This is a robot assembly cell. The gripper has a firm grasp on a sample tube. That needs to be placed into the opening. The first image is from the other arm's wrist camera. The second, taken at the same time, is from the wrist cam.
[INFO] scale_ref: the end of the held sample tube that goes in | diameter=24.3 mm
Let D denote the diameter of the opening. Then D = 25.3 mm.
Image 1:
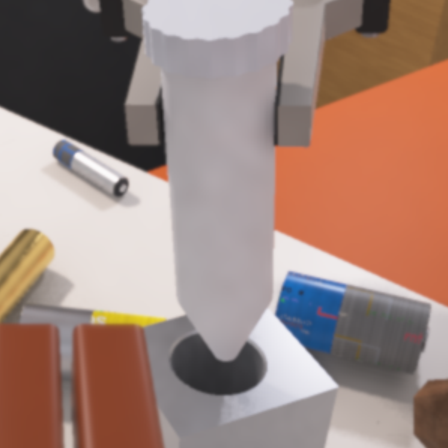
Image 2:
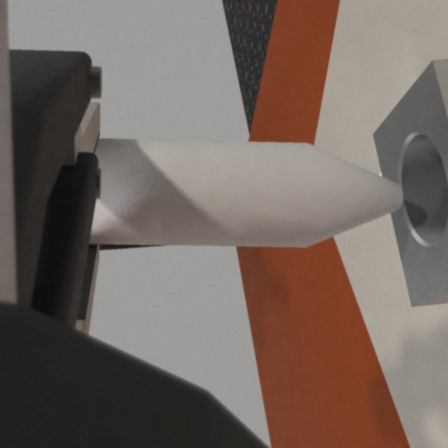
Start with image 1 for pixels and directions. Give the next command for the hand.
Tilt the sample tube's tail end 6 degrees to the right and 3 degrees away from the viewer, pivoting on its leading end. Move the sample tube 2 mm to the left and 2 mm away from the viewer. Then guide it straight in.
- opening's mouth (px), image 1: [217, 360]
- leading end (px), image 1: [225, 352]
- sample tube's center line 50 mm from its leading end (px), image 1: [221, 203]
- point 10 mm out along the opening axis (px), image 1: [220, 333]
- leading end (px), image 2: [397, 196]
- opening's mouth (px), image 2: [421, 189]
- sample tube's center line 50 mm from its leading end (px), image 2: [185, 192]
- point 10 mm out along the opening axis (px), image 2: [379, 193]
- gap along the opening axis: 5 mm
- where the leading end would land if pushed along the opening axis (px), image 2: [417, 194]
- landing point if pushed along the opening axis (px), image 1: [224, 365]
